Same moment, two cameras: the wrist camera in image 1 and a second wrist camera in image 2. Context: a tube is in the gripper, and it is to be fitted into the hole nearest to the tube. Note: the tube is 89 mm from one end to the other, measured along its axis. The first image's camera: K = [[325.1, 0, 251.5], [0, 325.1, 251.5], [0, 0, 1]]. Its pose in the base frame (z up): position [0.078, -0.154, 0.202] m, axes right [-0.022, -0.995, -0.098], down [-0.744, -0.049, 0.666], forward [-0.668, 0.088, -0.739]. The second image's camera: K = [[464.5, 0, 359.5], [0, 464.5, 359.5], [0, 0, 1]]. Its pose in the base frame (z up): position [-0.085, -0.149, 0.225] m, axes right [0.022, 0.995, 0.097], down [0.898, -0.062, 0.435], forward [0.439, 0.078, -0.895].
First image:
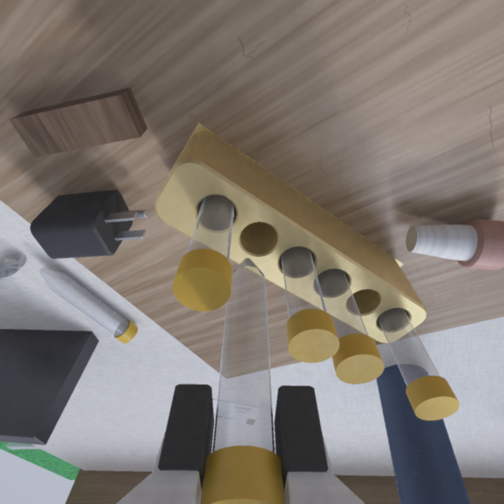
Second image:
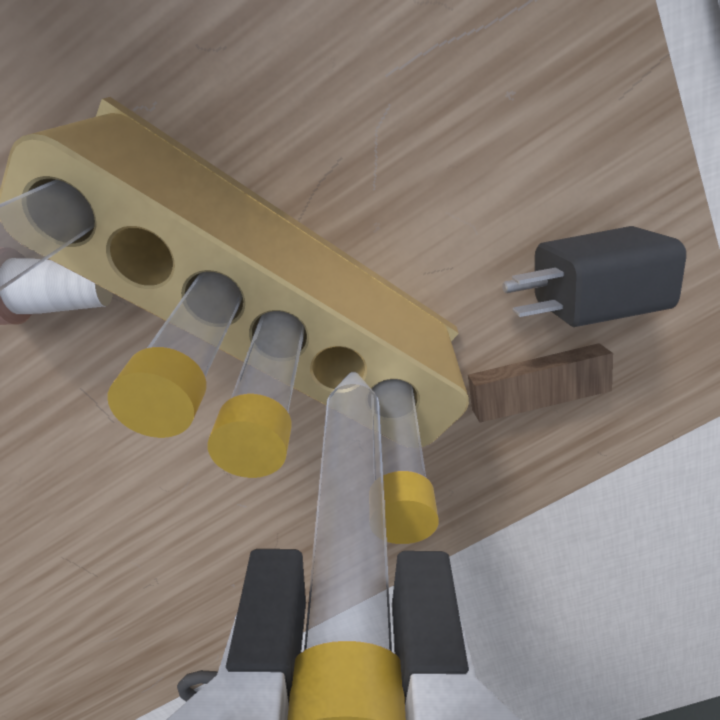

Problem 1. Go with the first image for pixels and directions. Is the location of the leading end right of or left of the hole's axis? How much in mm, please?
5.1 mm left
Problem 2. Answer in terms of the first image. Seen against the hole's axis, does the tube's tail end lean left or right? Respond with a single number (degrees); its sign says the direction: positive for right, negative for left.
0
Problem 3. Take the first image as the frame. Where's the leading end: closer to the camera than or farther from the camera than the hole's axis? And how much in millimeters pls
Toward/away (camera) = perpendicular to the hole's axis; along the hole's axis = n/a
4.6 mm farther
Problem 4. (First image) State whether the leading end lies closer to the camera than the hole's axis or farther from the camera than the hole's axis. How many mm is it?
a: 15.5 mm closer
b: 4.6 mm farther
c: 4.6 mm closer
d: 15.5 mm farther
b
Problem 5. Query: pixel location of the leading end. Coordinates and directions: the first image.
(247, 261)
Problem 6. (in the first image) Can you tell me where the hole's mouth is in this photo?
(258, 239)
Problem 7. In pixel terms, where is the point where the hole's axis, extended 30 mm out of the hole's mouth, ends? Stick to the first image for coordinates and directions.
(260, 282)
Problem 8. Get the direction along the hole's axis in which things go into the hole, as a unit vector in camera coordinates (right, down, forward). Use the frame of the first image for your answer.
[0.00, -0.56, 0.83]
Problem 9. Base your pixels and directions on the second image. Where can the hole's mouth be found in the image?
(338, 370)
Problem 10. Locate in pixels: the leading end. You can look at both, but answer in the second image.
(353, 377)
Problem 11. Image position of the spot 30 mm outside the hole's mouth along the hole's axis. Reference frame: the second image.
(334, 433)
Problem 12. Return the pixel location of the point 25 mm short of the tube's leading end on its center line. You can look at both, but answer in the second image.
(352, 434)
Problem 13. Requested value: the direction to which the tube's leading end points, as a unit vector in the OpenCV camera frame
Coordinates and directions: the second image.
[0.00, -0.56, 0.83]
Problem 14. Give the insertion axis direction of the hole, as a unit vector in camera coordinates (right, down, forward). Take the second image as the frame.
[0.00, -0.56, 0.83]
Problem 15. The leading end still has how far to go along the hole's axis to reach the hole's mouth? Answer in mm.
10.3 mm
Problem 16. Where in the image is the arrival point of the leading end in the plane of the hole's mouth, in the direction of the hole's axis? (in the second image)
(353, 358)
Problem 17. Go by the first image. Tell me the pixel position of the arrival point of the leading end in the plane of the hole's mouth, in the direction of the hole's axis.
(247, 248)
